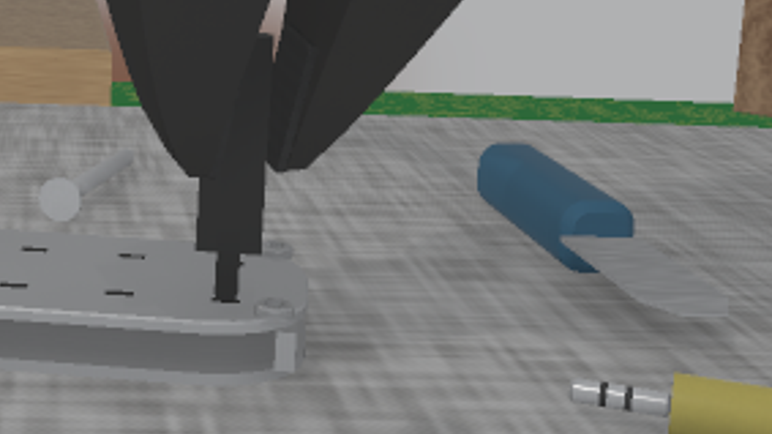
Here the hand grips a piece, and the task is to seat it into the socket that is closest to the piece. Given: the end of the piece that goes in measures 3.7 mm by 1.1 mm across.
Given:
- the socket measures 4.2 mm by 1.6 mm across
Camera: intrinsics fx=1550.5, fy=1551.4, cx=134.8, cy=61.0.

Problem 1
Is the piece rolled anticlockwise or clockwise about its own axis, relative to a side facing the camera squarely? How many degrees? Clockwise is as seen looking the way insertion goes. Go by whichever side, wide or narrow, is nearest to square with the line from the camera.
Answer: Hard to tell from this view: somewhere between 26° clockwise and 29° anticlockwise. A closer look or another angle would help.
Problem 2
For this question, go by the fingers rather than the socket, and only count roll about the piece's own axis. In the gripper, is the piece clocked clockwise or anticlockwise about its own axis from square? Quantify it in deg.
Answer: Can't tell exactly from this view: probably between 68° clockwise and 14° clockwise. A closer look or another angle would help.
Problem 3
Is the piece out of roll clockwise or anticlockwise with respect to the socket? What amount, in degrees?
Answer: Unclear from this view: probably between 35° clockwise and 20° anticlockwise. I'd look again from closer, or from another side.
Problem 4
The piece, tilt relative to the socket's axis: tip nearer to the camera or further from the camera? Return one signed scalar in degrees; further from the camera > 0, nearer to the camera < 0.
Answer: 0
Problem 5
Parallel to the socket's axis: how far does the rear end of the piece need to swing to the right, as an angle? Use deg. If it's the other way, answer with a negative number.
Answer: 0
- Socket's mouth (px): (225, 300)
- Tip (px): (225, 299)
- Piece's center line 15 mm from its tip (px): (231, 206)
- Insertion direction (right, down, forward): [-0.04, 0.99, 0.16]
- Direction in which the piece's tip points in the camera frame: [-0.04, 0.99, 0.16]
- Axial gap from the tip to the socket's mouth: 0 mm
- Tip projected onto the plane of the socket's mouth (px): (225, 300)
